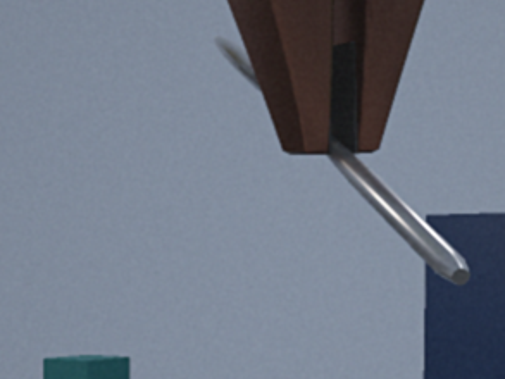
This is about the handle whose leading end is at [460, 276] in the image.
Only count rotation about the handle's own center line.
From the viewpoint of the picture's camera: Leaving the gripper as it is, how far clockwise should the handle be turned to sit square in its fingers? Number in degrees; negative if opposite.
-31

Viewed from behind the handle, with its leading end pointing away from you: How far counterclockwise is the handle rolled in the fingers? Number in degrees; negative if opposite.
31
